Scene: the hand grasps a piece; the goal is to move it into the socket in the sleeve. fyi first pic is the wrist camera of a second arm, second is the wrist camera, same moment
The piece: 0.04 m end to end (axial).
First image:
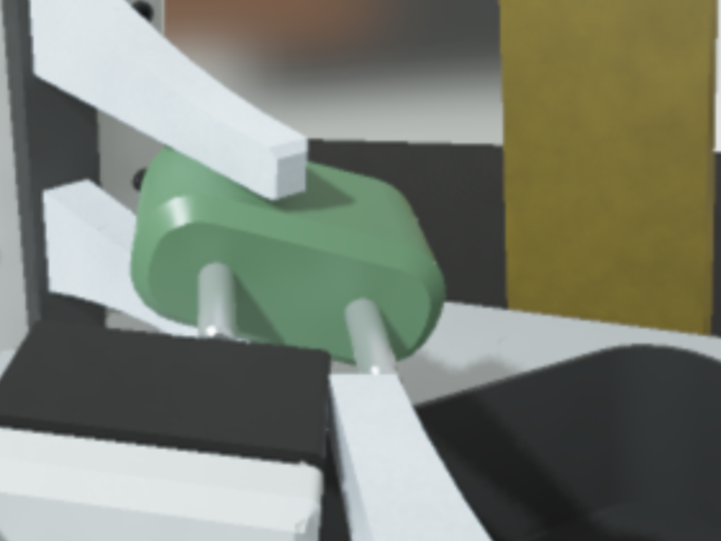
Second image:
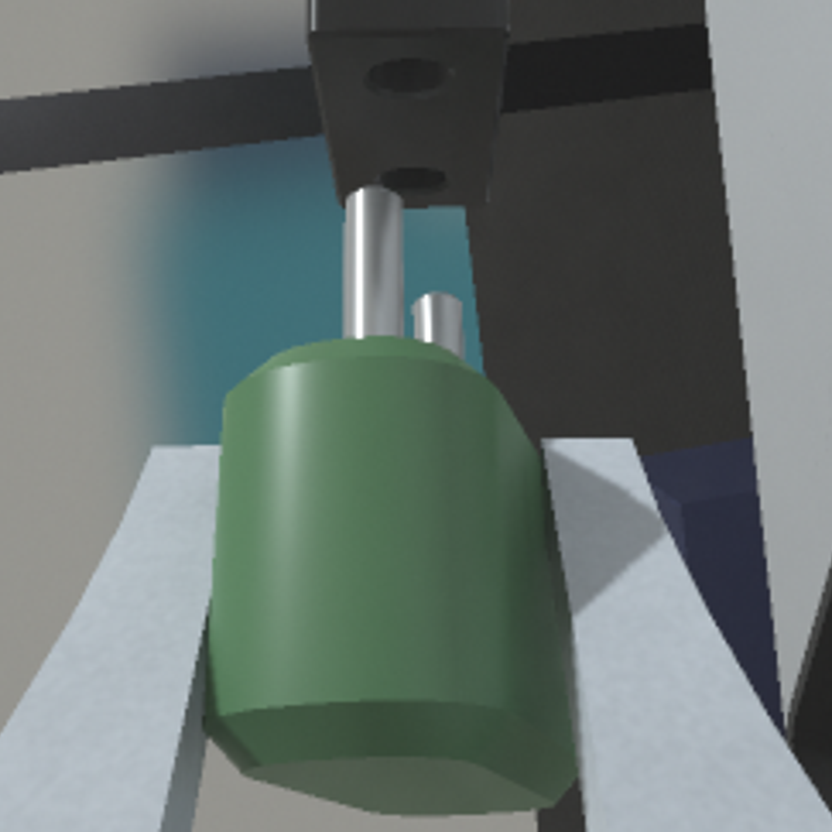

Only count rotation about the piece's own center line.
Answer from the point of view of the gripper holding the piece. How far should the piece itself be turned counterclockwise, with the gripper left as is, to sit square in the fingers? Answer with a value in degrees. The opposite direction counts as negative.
-15
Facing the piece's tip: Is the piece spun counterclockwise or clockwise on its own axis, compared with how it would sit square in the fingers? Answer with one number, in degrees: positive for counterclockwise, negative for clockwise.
-15
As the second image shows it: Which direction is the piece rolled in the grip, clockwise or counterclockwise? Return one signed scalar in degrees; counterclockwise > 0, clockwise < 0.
15
